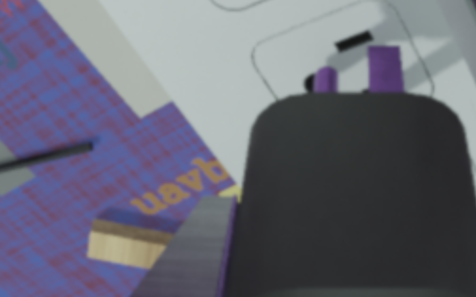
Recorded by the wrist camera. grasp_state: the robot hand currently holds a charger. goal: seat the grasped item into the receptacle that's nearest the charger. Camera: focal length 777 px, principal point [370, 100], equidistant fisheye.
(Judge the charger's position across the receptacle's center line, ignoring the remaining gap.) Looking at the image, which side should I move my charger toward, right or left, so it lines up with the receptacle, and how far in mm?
Left, 2.5 mm
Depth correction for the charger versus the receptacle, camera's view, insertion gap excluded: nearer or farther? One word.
farther
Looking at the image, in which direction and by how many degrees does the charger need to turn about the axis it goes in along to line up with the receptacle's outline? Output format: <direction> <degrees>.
counterclockwise 25.4
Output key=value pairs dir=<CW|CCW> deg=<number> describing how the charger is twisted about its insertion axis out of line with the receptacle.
dir=CW deg=25.4
